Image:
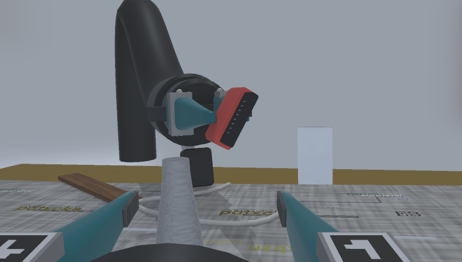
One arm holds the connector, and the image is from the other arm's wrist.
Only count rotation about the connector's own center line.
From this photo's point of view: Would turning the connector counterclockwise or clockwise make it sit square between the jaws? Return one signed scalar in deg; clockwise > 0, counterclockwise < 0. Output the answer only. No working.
-30
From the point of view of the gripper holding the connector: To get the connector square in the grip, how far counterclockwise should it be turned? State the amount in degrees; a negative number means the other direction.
-30
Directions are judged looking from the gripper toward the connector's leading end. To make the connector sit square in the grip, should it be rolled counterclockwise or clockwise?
Clockwise
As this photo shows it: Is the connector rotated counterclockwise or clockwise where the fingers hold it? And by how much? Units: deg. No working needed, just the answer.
30° clockwise
